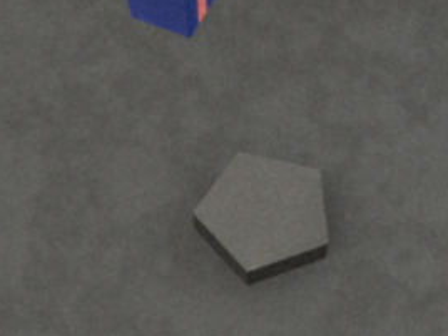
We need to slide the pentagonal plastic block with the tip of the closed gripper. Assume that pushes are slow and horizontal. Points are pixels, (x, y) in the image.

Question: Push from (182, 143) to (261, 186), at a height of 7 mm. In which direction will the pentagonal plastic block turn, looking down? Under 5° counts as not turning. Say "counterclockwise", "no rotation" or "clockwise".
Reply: clockwise
